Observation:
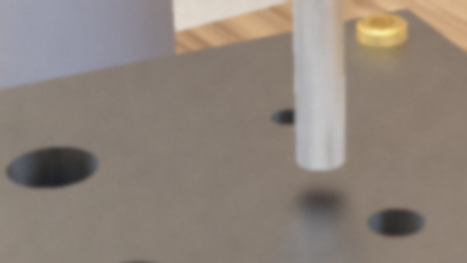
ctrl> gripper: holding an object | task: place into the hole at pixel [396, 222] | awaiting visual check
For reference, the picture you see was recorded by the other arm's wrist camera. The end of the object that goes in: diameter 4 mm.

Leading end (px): [320, 159]
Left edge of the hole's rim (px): [366, 223]
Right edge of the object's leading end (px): [344, 159]
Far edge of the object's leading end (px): [321, 149]
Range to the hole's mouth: 13.9 cm
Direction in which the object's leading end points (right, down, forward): [0.05, 0.80, 0.60]
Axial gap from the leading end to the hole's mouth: 2.0 mm
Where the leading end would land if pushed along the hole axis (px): [321, 181]
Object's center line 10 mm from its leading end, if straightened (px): [319, 44]
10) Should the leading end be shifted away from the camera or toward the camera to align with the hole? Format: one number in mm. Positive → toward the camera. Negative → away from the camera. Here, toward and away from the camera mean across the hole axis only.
7.4
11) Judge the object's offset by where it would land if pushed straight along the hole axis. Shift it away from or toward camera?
Toward
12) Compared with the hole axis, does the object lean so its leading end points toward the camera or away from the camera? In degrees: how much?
0.0°
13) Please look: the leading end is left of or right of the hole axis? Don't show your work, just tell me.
Left
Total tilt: 0.0°
